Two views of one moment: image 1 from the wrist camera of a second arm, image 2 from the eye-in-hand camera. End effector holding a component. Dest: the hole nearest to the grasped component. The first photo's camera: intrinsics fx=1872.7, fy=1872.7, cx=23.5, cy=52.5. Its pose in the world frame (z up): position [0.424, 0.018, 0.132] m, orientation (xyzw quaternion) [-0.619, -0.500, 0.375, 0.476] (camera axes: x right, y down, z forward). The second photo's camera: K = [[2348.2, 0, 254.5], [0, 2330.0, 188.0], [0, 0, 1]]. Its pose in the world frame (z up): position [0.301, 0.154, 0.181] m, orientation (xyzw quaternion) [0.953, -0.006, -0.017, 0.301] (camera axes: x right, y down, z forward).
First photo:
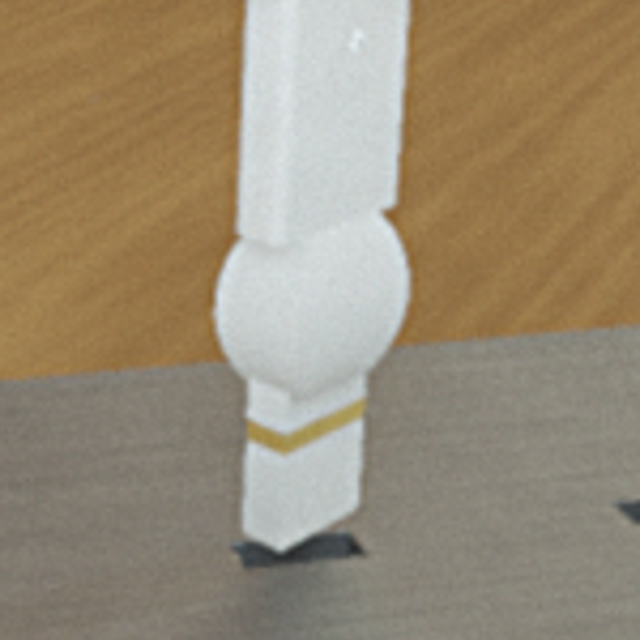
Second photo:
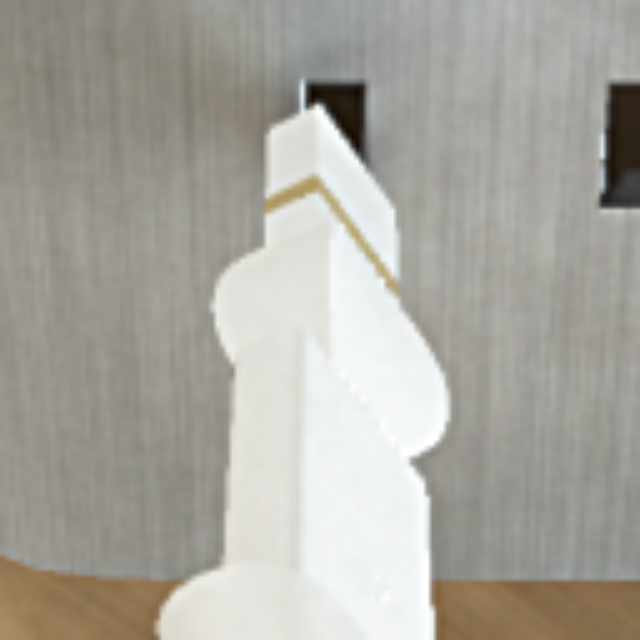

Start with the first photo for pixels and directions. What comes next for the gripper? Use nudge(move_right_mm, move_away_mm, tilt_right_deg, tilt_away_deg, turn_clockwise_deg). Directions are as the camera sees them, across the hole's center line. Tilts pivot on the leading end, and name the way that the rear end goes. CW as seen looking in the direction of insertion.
nudge(0.0, -0.1, 0, 0, 31)
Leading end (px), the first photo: (300, 521)
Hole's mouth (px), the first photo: (298, 548)
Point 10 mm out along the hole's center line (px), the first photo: (304, 432)
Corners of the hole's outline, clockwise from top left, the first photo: (230, 542), (348, 529), (367, 554), (246, 568)
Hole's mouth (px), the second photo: (333, 148)
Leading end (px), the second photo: (333, 167)
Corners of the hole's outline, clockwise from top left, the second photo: (303, 83), (364, 83), (363, 210), (304, 210)
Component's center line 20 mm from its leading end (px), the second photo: (332, 365)
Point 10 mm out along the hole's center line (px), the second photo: (333, 239)
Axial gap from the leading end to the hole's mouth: 2 mm
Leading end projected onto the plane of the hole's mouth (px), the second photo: (333, 147)
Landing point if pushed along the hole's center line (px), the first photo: (299, 548)
